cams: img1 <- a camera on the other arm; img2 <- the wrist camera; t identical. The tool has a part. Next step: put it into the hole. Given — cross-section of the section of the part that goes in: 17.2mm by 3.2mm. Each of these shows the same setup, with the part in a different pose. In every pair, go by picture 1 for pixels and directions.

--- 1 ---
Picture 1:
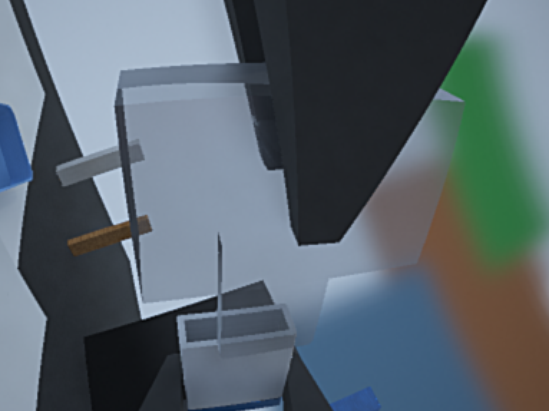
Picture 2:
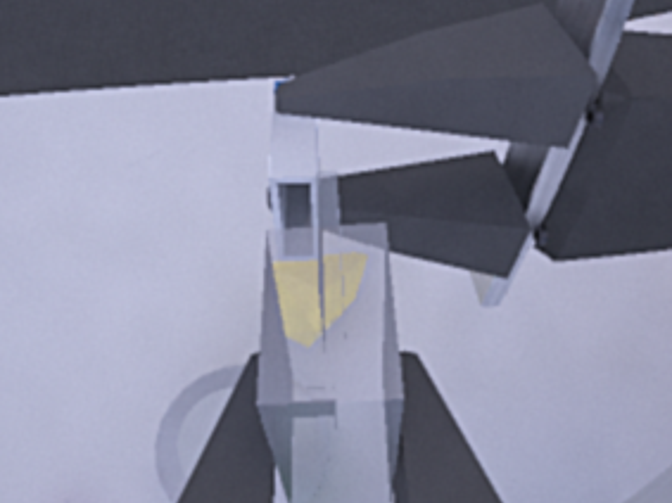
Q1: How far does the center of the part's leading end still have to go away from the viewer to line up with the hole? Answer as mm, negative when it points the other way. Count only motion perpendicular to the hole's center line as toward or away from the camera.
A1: +4.5
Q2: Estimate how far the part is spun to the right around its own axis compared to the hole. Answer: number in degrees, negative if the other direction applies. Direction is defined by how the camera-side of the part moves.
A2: +2

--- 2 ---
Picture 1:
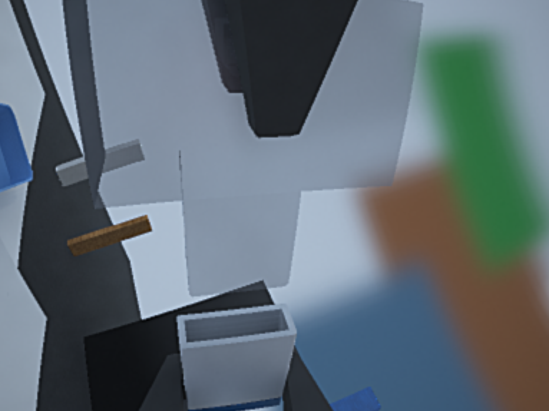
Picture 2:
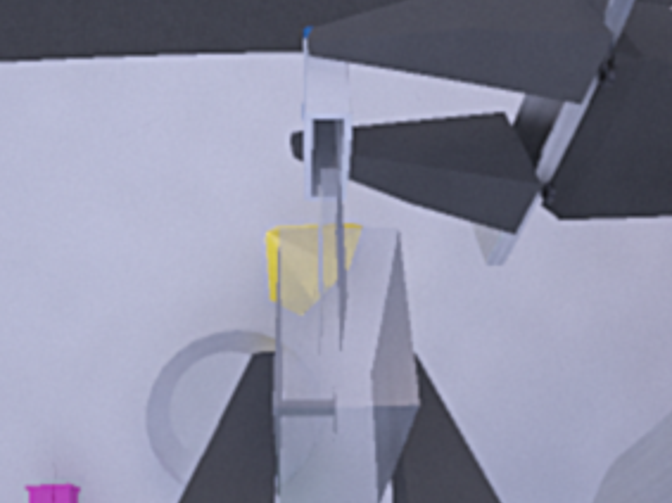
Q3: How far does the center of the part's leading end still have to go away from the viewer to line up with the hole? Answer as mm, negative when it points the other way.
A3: 0.0
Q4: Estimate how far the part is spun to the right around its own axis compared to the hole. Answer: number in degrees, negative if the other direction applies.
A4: 0

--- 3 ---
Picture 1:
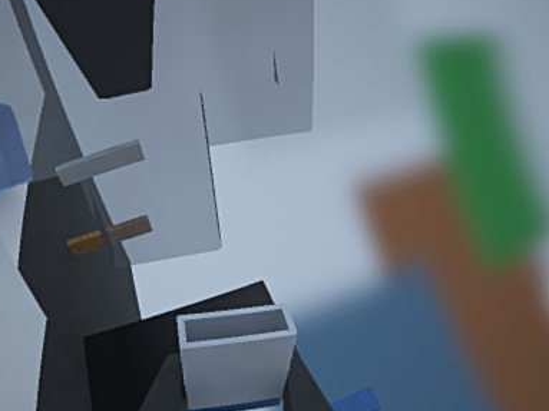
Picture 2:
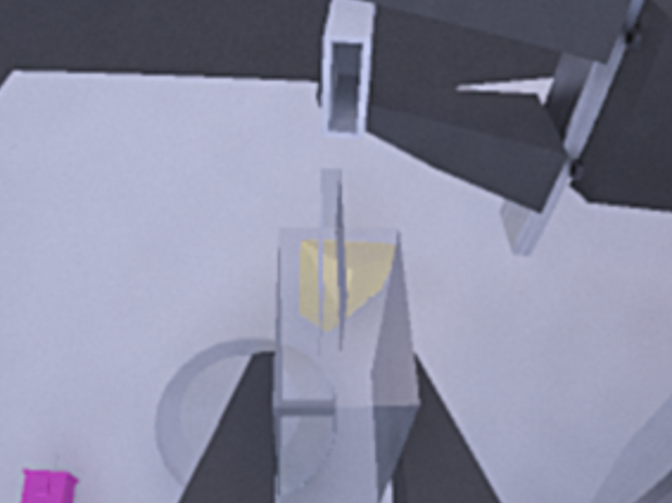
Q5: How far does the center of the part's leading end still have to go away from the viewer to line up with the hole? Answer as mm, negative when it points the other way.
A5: +0.4
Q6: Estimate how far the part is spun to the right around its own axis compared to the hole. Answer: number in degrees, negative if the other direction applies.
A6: 0
